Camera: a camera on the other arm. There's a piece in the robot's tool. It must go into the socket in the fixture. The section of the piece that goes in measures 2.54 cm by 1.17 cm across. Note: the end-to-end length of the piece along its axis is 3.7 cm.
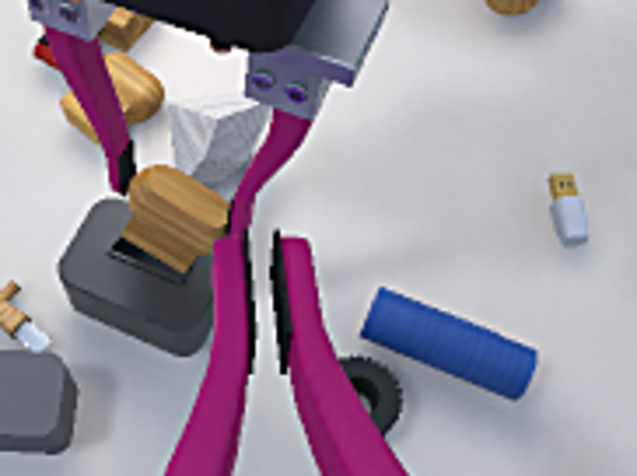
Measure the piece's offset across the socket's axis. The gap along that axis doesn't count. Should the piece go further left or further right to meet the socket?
left

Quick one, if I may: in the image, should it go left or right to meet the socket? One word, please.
left

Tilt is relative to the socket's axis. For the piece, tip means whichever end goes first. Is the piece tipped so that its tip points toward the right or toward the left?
Its tip points toward the left.

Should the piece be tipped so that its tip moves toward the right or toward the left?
Its tip should move toward the right.

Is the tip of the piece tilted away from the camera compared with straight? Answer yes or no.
yes
